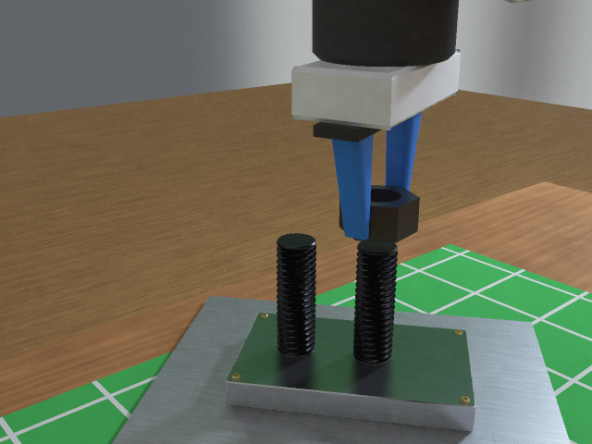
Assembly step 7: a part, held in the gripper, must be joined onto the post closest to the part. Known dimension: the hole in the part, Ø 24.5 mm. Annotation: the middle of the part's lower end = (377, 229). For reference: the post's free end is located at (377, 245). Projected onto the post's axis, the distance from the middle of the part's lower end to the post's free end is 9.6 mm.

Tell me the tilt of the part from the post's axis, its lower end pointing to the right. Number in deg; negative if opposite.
0
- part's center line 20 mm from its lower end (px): (379, 196)
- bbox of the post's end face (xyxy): [358, 238, 396, 252]
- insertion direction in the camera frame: [0.00, 0.94, 0.34]
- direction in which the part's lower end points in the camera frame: [0.00, 0.94, 0.34]
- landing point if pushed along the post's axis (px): (377, 245)
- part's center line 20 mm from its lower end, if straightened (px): (379, 195)
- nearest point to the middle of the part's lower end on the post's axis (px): (378, 229)
